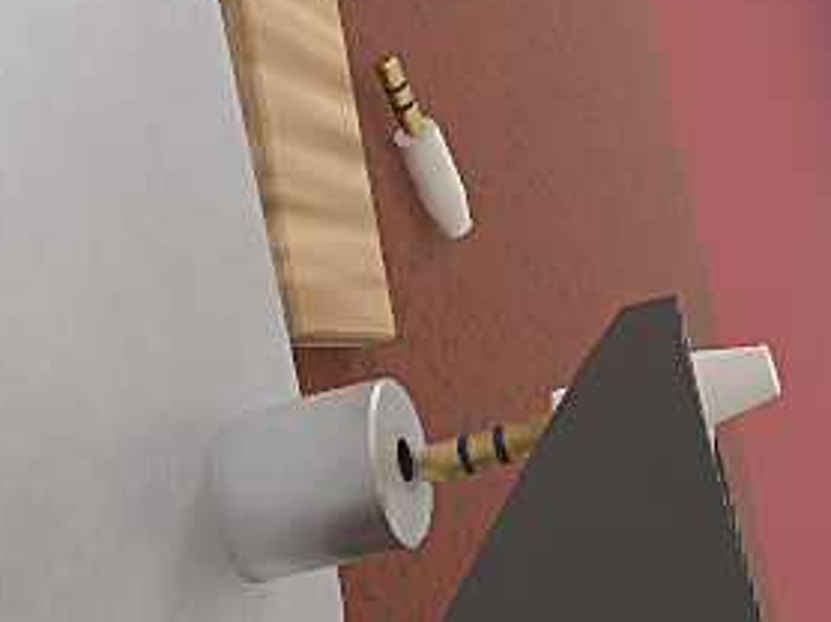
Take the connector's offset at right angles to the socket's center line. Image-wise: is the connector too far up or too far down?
Too far down

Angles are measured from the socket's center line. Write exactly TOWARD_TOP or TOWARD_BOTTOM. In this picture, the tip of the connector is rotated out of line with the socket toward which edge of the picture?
TOWARD_BOTTOM

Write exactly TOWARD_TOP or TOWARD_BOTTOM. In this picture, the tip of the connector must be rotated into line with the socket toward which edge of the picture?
TOWARD_TOP

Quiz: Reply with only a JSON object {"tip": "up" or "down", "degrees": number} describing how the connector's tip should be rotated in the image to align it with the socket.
{"tip": "up", "degrees": 2}

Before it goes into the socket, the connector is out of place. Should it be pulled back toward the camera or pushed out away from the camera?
Pulled back

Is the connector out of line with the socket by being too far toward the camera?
No
